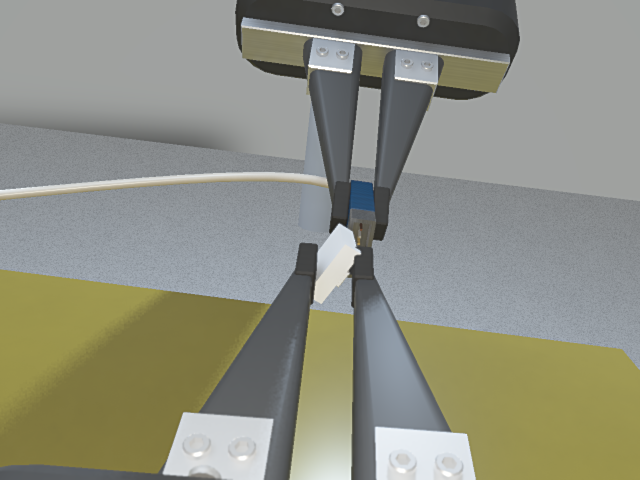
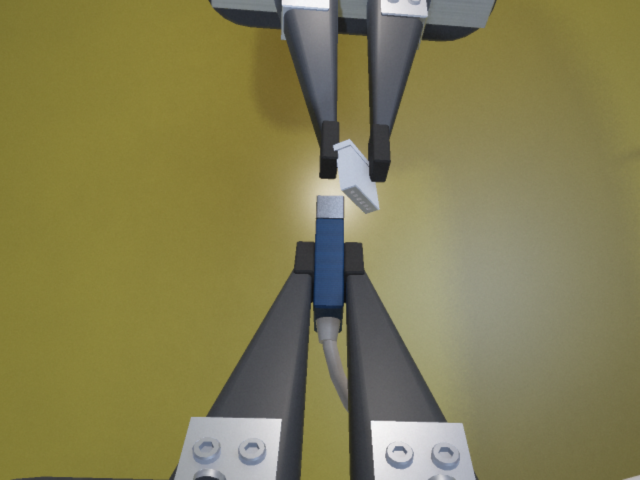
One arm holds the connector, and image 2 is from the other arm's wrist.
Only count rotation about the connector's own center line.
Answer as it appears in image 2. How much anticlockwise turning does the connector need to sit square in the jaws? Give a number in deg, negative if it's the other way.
-32
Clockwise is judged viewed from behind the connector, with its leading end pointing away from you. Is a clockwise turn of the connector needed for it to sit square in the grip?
no
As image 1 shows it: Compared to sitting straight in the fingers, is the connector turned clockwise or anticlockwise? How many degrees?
32 deg clockwise
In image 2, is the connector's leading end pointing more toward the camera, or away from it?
toward
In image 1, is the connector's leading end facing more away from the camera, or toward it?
away
